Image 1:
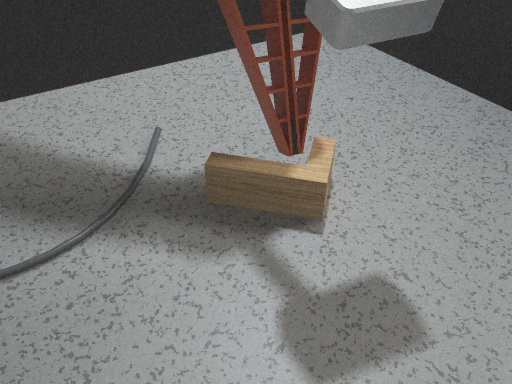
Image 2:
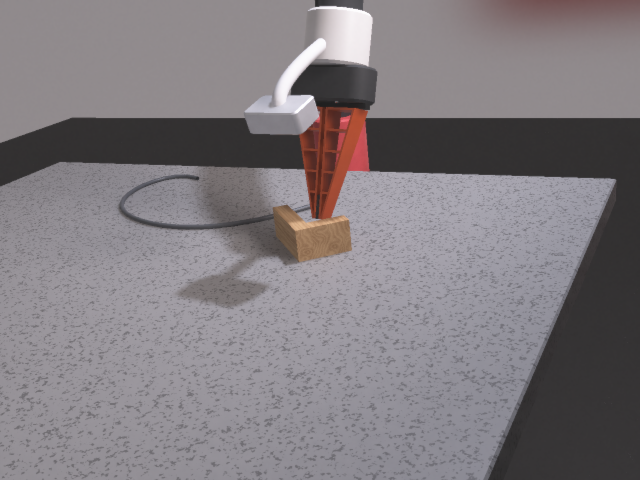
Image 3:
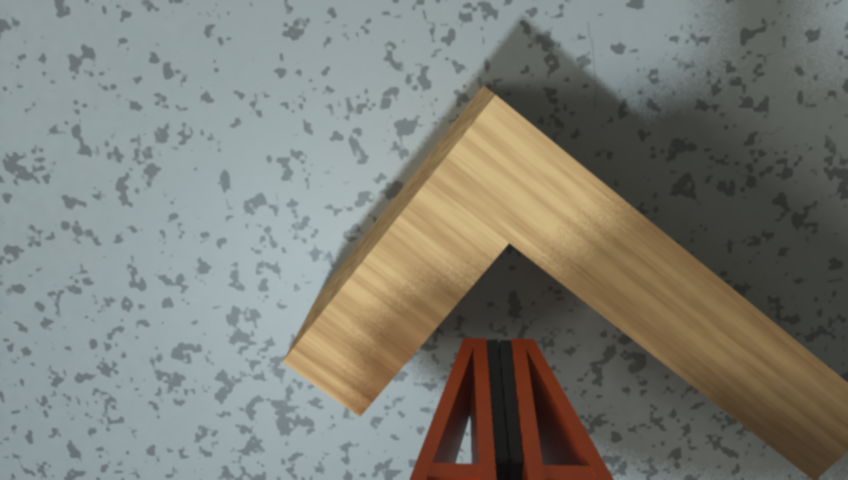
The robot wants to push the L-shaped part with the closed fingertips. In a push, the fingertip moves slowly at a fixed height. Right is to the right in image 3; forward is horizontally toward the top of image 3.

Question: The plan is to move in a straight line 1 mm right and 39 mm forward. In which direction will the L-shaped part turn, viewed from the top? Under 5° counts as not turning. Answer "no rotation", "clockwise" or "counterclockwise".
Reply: clockwise
